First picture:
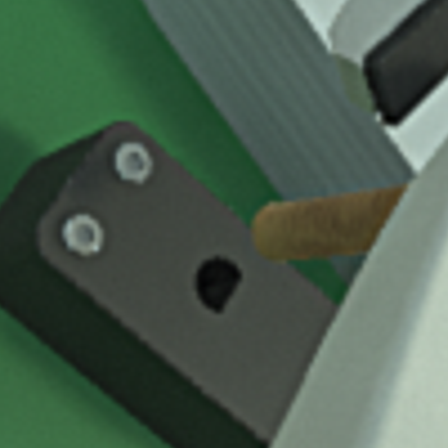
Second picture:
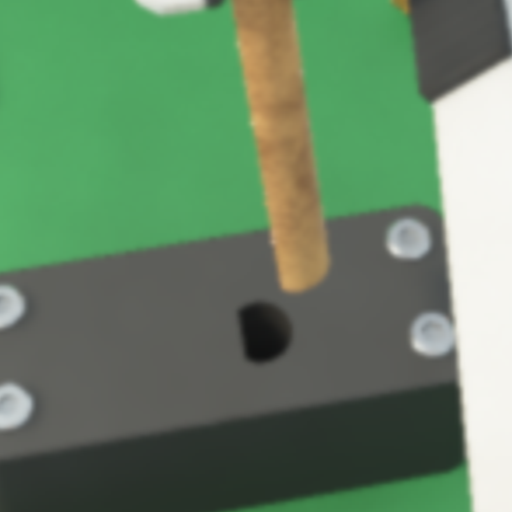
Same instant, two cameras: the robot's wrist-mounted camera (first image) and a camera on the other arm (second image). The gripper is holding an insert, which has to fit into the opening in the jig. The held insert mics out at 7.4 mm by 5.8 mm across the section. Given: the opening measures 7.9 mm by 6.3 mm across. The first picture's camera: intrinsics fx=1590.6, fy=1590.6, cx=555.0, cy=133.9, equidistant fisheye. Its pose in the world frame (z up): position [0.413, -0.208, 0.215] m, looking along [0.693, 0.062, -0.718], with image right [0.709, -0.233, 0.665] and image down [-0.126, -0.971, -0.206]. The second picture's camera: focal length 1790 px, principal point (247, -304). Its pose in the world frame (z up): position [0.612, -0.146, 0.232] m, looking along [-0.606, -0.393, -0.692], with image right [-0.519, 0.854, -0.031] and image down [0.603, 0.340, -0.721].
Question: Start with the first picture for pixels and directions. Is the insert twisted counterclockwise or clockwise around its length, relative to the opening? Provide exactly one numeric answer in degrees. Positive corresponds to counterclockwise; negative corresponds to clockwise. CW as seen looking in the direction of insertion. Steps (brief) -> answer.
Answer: Across its tip, its midline runs from (261, 218) to (291, 247)
Matched to the opening, that would run from (261, 218) to (291, 247)
So it's rolled about 0°
Answer: 0

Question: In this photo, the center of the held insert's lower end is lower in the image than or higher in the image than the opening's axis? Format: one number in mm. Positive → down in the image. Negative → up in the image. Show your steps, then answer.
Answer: Tip at (276, 233), opening at (219, 284)
Gap along the axis ≈ 18.9 mm
Pushed straight in, it lands at (203, 254)
Its miss has a component of 33.4 px up in the image
Scale that way ≈ 7.32 px/mm
Offset = 33.4 / 7.32 = 4.6 mm
Answer: -4.6

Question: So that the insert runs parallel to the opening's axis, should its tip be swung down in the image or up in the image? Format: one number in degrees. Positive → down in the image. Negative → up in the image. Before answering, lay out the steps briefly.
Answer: Tip at (276, 233)
20 mm back along its center line: (369, 221)
If it were straight, that would be at (366, 206)
The difference has a component of 15.5 px down in the image
At about 8.55 px/mm, that's 15.5 / 8.55 = 1.8 mm
Its tail end leans asin(1.8 / 20) = 5° that way, so its tip points up in the image
Answer: 5

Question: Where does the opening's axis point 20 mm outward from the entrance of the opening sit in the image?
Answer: (298, 264)

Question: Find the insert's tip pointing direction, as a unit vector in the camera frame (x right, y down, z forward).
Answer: [-0.68, 0.12, 0.72]

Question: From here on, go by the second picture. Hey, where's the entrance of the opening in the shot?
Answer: (260, 332)

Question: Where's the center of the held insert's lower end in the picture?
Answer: (296, 261)

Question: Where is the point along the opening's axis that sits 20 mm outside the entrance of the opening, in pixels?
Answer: (255, 248)

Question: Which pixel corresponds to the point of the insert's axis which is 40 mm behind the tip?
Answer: (260, 40)

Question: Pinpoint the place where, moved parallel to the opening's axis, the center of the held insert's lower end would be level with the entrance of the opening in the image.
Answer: (298, 340)

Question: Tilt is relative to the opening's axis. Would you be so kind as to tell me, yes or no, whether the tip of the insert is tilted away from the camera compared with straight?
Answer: No

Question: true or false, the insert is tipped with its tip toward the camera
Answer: true

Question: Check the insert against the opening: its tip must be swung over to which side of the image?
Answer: Left

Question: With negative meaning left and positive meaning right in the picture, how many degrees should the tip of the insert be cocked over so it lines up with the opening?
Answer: -4°
